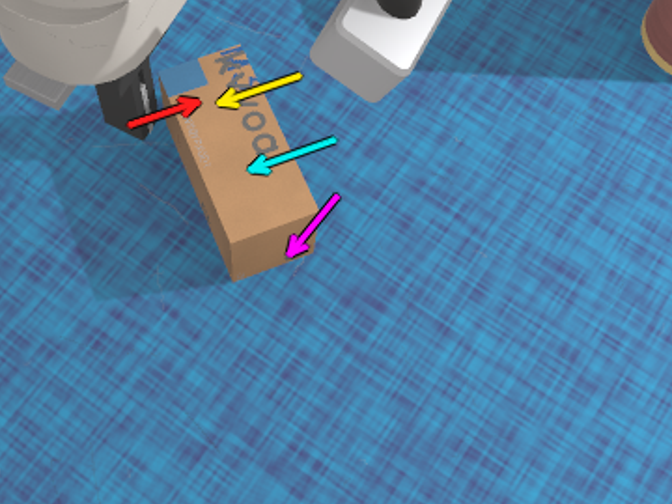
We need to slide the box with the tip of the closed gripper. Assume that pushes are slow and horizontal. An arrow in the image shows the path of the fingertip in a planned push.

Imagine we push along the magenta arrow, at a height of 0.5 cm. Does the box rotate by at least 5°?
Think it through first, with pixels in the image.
The push goes from (336, 196) to (290, 253).
In the image, it goes mostly down.
The center of mass is at (236, 163). Projected to the push's height, it's at (237, 180).
The push's line passes right of the center of mass.
Pushing down, right of the center of mass, turns it clockwise.
Answer: Yes
